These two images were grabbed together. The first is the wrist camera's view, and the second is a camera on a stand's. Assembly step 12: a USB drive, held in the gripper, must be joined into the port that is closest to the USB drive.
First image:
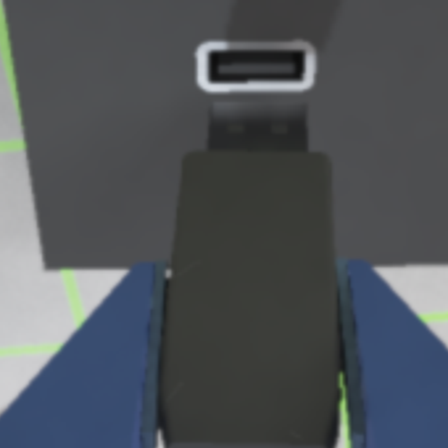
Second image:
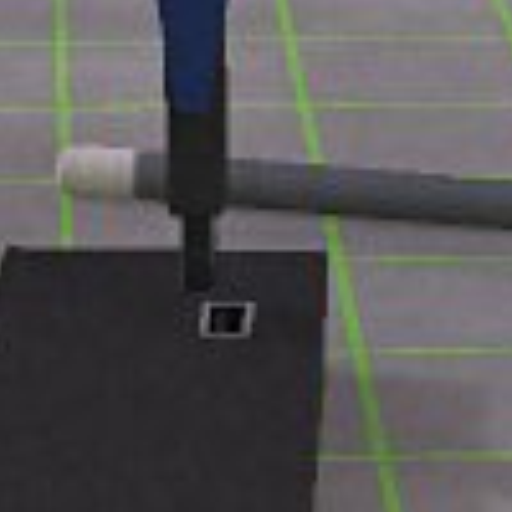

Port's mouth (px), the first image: (255, 66)
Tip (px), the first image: (258, 115)
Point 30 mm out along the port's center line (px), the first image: (259, 216)
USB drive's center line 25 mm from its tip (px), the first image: (254, 250)
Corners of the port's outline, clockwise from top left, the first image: (206, 50), (305, 48), (304, 82), (207, 83)
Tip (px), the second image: (200, 281)
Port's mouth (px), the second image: (226, 318)
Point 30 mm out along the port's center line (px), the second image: (226, 120)
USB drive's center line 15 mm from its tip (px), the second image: (198, 181)
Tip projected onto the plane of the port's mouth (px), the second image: (200, 318)
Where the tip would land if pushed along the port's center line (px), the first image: (258, 90)

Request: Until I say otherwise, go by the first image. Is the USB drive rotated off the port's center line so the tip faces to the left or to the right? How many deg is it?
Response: 2° right

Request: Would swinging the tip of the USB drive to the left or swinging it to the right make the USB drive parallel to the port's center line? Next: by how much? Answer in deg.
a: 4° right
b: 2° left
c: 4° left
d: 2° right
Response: b

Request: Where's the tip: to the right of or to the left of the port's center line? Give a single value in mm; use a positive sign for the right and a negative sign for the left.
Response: 0.2

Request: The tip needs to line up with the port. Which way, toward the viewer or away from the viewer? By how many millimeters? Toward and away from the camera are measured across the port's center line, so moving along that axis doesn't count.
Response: 3.7 mm toward
